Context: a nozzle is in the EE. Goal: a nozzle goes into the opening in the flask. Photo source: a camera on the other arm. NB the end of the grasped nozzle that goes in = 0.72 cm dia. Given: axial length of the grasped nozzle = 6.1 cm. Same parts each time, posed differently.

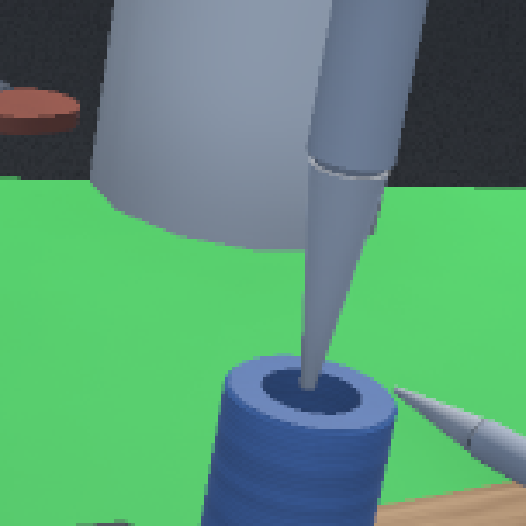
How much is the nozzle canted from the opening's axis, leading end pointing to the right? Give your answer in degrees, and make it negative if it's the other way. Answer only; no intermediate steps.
0.0
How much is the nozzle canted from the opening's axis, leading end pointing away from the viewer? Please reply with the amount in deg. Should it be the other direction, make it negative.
0.0
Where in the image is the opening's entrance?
(311, 391)
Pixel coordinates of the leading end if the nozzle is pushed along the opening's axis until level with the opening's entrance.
(307, 387)

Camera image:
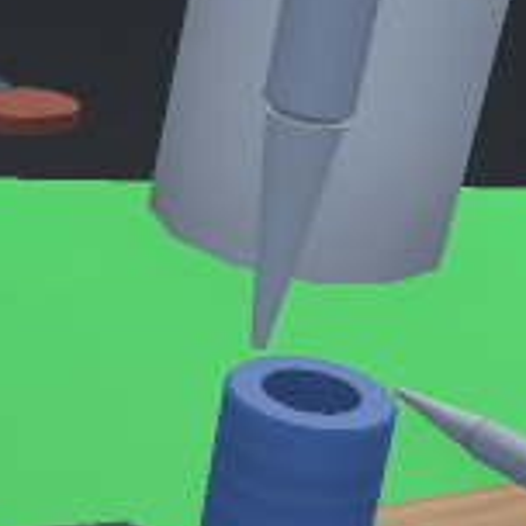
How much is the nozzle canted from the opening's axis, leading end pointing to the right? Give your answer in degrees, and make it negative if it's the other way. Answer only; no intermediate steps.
-1.7
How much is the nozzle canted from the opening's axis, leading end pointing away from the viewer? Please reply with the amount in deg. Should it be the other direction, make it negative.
-1.2
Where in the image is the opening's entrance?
(311, 391)
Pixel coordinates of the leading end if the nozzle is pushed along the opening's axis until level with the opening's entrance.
(247, 406)

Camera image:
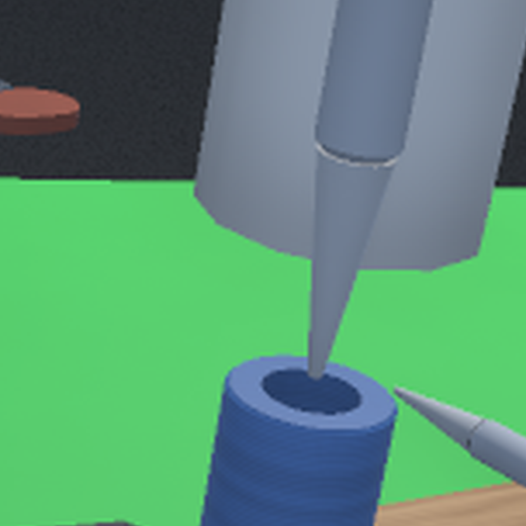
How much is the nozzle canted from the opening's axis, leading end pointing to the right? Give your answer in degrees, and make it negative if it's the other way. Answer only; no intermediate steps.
0.0
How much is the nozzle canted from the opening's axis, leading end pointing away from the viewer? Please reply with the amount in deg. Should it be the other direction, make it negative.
0.0
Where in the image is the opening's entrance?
(311, 391)
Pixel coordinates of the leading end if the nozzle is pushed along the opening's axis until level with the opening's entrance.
(311, 391)

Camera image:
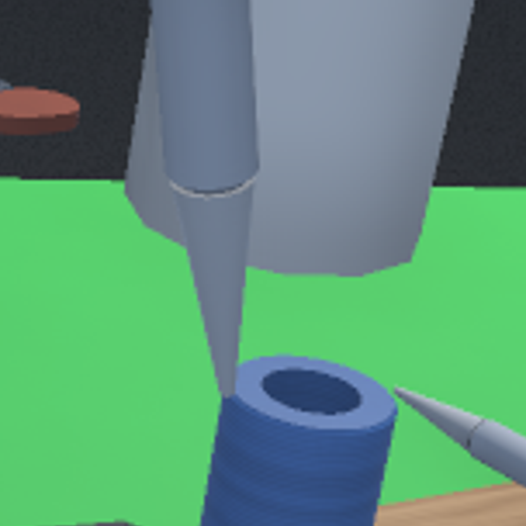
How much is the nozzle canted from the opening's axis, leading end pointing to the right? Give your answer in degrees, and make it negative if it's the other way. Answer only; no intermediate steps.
11.1
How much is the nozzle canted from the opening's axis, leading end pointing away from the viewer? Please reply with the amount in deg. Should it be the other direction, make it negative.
9.9
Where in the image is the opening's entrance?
(311, 391)
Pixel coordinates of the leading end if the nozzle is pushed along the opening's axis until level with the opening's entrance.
(225, 402)

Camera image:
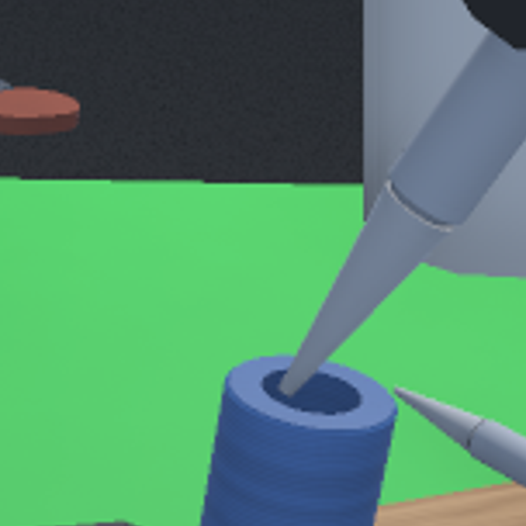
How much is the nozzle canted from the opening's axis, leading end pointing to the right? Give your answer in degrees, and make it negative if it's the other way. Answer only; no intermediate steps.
-23.3
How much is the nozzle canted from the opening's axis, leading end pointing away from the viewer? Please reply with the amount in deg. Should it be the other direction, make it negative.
0.5
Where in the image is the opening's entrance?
(311, 391)
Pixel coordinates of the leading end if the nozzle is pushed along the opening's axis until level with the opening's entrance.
(284, 395)

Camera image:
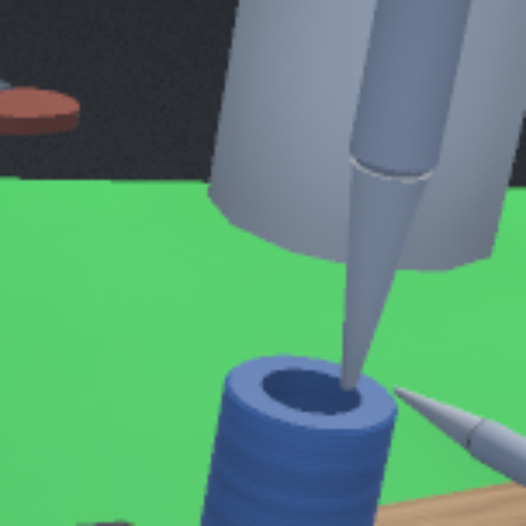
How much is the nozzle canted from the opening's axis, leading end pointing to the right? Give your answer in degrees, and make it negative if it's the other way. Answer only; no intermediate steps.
0.0
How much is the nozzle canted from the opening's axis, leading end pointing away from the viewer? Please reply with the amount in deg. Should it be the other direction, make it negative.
0.0
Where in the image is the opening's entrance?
(311, 391)
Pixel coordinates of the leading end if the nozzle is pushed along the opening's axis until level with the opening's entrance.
(347, 391)
